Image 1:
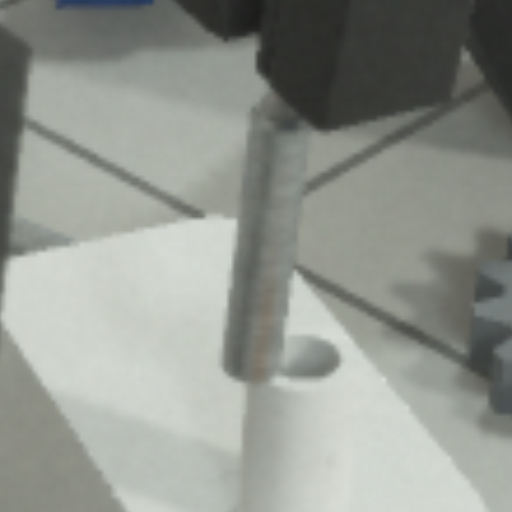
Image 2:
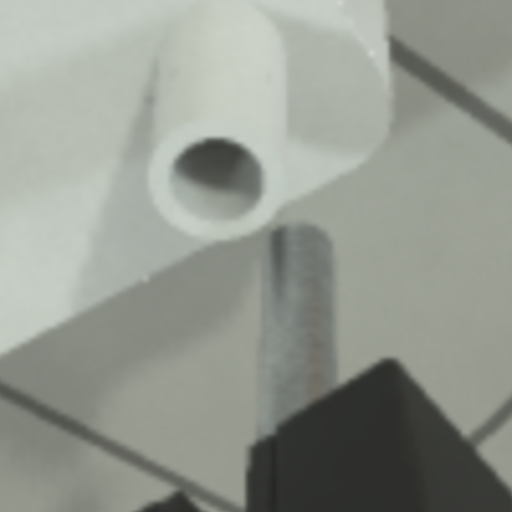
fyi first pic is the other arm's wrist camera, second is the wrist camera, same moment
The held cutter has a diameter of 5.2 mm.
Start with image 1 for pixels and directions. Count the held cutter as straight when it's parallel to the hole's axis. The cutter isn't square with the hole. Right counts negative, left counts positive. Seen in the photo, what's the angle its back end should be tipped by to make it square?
2.7°
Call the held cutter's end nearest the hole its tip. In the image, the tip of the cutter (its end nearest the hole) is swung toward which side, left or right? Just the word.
left
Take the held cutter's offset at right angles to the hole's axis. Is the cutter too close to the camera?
Yes.
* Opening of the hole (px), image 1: [303, 357]
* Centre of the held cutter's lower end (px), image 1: [249, 369]
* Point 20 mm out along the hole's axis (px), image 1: [317, 167]
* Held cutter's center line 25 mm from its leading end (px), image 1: [280, 125]
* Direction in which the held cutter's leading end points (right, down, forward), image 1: [-0.12, 0.88, 0.46]
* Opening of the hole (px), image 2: [217, 181]
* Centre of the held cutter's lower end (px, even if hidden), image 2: [298, 250]
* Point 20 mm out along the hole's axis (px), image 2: [209, 354]
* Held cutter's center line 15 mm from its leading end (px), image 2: [298, 372]
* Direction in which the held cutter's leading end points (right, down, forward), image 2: [0.01, -0.72, 0.69]
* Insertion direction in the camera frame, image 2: [0.00, -0.75, 0.66]
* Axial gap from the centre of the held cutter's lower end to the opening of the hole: 2.3 mm
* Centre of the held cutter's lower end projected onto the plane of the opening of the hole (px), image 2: [298, 231]
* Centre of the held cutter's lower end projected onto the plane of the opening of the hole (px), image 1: [248, 391]
